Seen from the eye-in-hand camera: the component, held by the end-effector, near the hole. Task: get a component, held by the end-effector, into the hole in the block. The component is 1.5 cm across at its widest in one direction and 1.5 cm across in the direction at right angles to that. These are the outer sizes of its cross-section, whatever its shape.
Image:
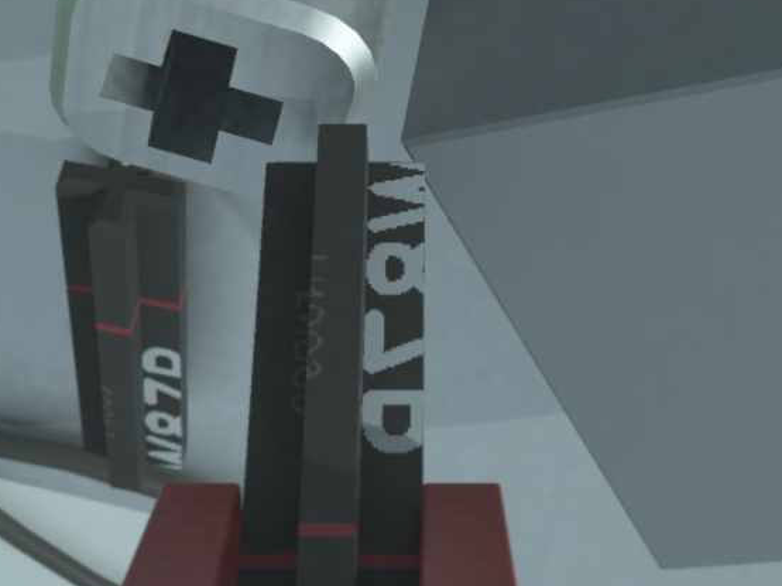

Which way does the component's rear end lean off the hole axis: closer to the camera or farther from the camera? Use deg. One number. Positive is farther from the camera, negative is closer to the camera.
-2

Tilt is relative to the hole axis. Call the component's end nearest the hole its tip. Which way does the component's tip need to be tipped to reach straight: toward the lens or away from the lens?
Toward the lens, by 2°.

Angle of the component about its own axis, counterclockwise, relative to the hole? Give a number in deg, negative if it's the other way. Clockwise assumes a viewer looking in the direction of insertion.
+15

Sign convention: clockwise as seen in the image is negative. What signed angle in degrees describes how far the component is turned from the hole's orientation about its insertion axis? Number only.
15

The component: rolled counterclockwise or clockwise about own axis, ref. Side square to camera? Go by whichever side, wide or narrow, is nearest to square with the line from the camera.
counterclockwise

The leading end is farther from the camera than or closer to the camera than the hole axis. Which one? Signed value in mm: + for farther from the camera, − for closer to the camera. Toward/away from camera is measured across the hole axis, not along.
+0.3

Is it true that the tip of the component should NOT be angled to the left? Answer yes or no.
yes

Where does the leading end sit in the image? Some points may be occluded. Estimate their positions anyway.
(346, 169)

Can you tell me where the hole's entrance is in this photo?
(190, 99)

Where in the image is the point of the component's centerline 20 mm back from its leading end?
(340, 340)

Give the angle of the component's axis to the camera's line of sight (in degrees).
49

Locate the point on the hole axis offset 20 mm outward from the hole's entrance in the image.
(142, 265)

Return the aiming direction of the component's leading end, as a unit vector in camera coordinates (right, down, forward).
[0.00, -0.86, 0.51]

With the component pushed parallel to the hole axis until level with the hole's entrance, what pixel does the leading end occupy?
(351, 146)
